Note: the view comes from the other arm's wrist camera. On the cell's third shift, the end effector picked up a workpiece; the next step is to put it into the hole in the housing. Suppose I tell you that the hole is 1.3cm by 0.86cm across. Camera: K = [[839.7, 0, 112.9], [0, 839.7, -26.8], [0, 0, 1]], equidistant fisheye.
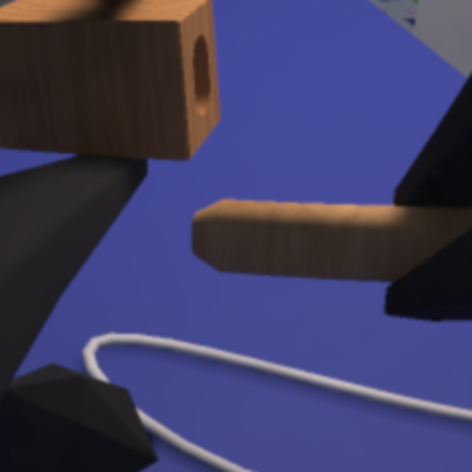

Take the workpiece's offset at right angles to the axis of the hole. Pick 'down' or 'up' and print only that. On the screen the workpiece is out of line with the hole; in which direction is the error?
down
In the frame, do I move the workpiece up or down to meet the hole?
up
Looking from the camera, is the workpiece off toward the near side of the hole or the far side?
Near side
